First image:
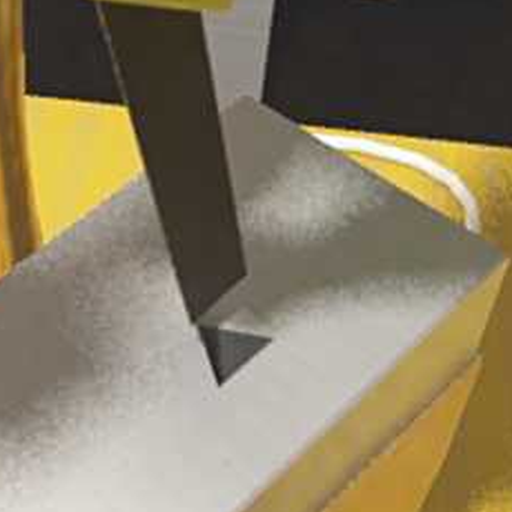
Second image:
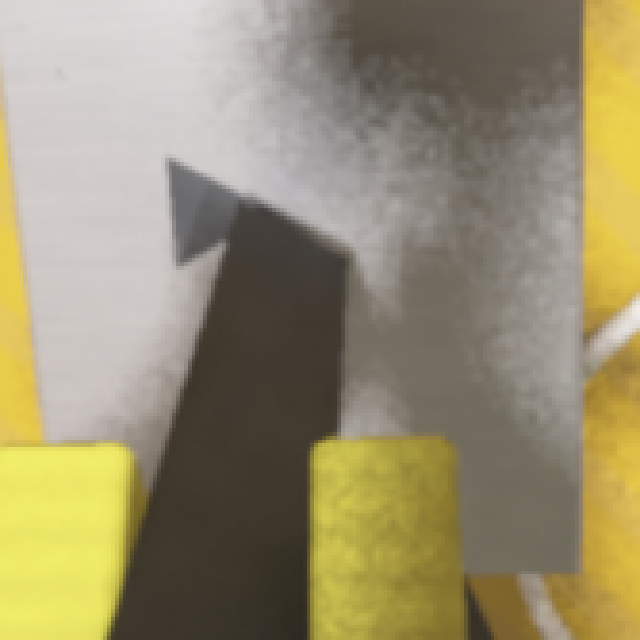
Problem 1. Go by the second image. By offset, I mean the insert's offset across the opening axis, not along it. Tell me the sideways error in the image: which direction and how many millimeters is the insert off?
Right, 7.7 mm
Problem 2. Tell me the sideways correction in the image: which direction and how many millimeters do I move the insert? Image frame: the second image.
Left, 7.7 mm
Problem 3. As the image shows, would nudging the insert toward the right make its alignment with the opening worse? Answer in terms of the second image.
Yes
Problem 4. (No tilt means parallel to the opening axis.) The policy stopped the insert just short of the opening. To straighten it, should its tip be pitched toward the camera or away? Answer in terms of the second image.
Its tip should be pitched toward the camera.
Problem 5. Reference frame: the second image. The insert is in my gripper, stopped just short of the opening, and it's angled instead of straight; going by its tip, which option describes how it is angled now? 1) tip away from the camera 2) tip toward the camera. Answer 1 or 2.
1
